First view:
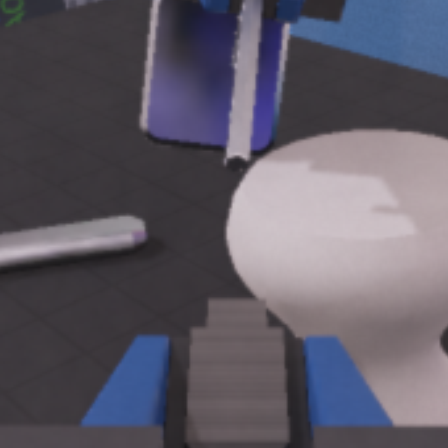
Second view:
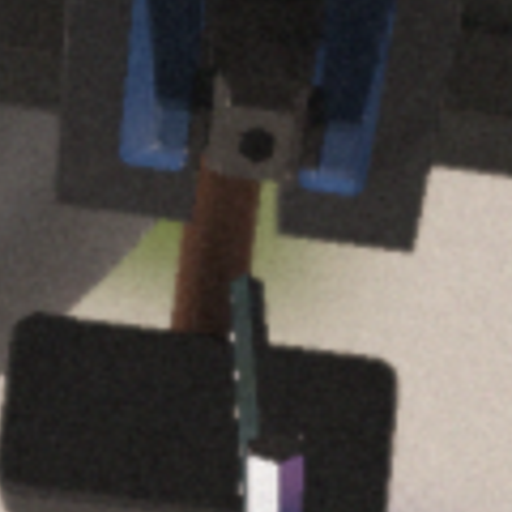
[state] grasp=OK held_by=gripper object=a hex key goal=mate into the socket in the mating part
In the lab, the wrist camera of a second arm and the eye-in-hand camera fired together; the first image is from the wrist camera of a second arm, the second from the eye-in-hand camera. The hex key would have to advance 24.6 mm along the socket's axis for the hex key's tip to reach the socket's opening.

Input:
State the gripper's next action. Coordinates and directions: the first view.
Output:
Tilt the hex key's tail end 3° left and 8° away from the camera, pivoting on its tip. Roll it 9° clockwise, as seen from its tail end. Shift the hex key 5.3 mm away from the camera. Then guide it straight in.
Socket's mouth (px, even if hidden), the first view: x=237, y=323
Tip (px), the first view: x=237, y=163
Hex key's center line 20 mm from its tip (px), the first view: x=245, y=72
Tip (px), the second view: x=247, y=289
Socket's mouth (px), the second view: x=256, y=145
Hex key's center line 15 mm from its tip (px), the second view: x=254, y=384
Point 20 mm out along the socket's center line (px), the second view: x=256, y=210
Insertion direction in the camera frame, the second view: [0.00, -0.52, 0.85]
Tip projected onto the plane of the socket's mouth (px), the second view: x=249, y=199
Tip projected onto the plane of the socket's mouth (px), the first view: x=236, y=283
